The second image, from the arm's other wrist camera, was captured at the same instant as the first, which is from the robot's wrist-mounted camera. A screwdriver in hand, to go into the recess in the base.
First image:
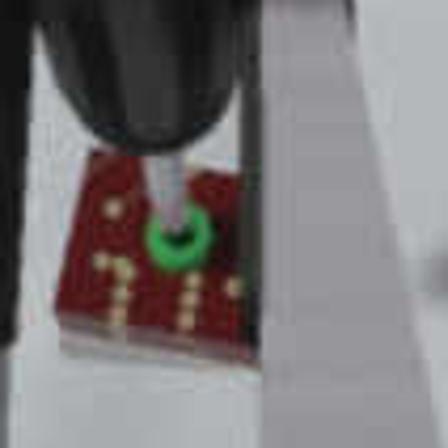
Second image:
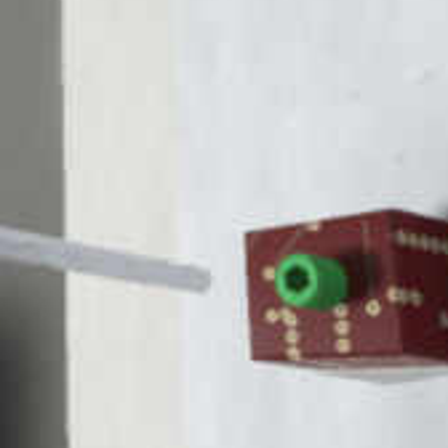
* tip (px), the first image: [172, 217]
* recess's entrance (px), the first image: [180, 232]
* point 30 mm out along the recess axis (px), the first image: [172, 160]
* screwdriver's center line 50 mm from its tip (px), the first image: [148, 54]
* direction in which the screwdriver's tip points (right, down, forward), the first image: [0.00, 0.45, 0.89]
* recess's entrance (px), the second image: [296, 279]
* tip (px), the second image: [203, 281]
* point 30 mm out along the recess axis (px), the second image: [133, 247]
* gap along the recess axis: 0.0182 m
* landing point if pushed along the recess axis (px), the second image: [299, 298]
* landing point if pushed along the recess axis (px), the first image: [176, 256]

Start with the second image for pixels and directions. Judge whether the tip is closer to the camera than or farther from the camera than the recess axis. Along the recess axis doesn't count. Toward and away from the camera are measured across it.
closer

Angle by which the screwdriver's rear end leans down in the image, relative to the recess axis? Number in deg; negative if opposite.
0

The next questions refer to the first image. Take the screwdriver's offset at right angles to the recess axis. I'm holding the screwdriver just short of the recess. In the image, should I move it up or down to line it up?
up

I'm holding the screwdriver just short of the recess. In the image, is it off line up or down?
down

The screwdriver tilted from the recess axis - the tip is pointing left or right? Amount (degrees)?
0°

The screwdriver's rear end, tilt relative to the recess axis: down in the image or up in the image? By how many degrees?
0°
